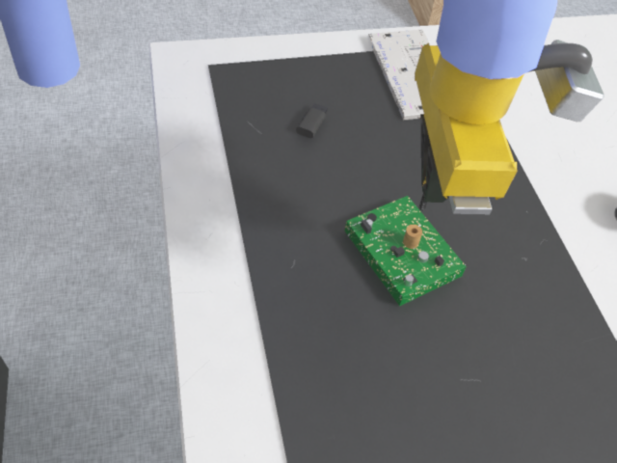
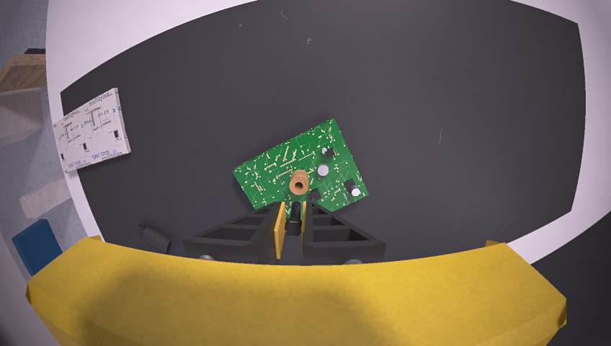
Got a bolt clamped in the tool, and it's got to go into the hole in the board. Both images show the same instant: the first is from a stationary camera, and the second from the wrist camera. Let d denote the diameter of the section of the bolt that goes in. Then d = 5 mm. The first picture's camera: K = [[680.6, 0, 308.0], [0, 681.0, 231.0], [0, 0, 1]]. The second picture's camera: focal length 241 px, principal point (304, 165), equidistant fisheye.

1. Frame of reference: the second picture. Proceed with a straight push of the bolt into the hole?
Yes. It's lined up and straight, so guide it straight in.
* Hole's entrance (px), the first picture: (414, 230)
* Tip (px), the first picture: (421, 208)
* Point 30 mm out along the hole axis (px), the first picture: (422, 206)
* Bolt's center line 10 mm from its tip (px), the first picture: (424, 199)
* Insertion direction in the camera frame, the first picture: [-0.07, 0.61, 0.79]
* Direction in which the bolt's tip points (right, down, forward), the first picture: [-0.07, 0.61, 0.79]
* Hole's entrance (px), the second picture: (298, 186)
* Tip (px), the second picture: (296, 205)
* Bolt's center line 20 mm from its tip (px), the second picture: (294, 223)
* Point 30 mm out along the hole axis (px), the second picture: (296, 206)
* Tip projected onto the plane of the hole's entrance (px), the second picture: (298, 185)
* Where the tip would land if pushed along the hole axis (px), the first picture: (414, 230)
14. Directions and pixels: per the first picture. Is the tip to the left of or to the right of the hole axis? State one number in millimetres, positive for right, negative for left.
0
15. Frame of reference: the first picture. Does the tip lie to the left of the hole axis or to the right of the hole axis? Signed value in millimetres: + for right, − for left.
0
